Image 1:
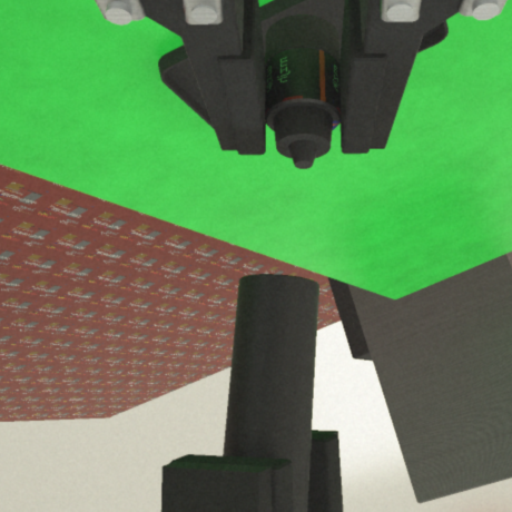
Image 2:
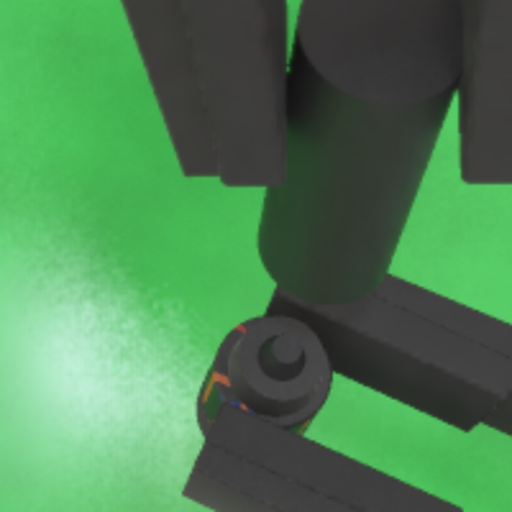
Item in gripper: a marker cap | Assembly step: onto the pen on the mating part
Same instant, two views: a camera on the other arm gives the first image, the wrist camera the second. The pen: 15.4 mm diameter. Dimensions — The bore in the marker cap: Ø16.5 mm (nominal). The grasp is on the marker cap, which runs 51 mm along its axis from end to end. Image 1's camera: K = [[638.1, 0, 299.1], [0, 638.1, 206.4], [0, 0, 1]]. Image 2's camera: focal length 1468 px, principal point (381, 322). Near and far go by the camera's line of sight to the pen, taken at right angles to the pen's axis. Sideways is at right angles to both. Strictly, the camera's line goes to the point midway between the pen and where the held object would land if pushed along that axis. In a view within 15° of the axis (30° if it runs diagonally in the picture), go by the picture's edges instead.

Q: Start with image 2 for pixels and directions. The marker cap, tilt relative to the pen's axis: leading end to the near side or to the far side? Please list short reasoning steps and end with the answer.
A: If it were straight, the marker cap would be seen about 24° from end-on
It's seen about 28° from end-on
Its back end leans 28 - 24 = 4° to the far side, so its leading end points to the near side
Final answer: Near side
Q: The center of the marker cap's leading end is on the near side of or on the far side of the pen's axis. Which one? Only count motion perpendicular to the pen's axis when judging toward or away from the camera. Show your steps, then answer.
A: Image 2: leading end at (325, 243), pen at (286, 348)
Image 1: leading end at (279, 282), pen at (303, 165)
Let g be the gap along the axis, d the offset away from image 2's camera, and s the offset to the right in image 2
s ≈ -2.5 mm
In image 2 it looks 15.2 mm out along the axis: 0.33 g + 0.94 d + 0.02 s = 15.2
In image 1 it looks 27.3 mm out along the axis: 0.89 g - 0.03 d - 0.45 s = 27.3
Solving: g = 29.6 mm, d = 5.8 mm
Final answer: Far side
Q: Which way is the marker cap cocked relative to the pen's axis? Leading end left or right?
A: Right
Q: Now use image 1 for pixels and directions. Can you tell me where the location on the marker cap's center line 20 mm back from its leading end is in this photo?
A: (272, 370)
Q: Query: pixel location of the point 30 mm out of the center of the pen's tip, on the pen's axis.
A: (304, 281)
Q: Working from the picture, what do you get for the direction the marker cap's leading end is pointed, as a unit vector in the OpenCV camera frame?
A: [0.06, -0.95, 0.30]
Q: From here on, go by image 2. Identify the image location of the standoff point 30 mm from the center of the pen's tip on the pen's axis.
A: (322, 285)
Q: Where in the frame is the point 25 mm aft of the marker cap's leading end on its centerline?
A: (350, 151)
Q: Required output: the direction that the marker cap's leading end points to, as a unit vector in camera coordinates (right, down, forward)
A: [-0.16, 0.40, 0.90]
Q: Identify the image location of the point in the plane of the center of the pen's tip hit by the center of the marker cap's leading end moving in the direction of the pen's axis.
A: (289, 310)
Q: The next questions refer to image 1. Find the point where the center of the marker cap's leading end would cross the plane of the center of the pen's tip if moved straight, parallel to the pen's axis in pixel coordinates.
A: (280, 169)
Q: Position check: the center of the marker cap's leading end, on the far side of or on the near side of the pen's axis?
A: Far side
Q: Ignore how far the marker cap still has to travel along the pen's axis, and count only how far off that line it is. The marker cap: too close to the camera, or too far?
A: Too far
